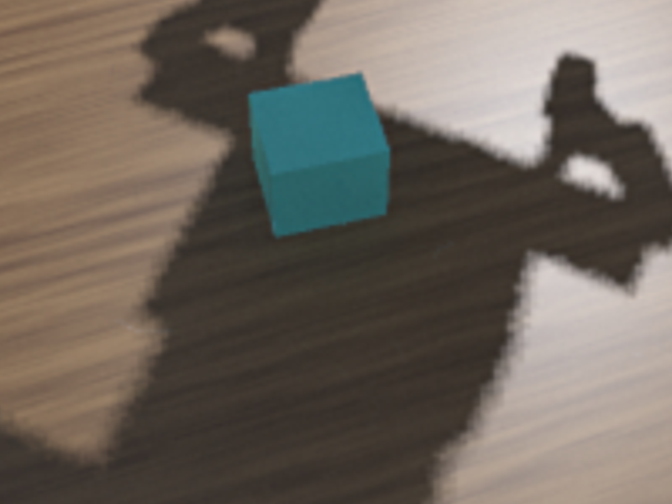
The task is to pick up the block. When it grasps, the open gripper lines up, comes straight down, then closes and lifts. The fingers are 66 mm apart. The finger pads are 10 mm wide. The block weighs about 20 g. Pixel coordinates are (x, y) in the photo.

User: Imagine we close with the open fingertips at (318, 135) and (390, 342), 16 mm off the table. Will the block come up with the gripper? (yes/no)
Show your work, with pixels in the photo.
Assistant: Way in: a finger hits the block at (298, 106).
Answer: no
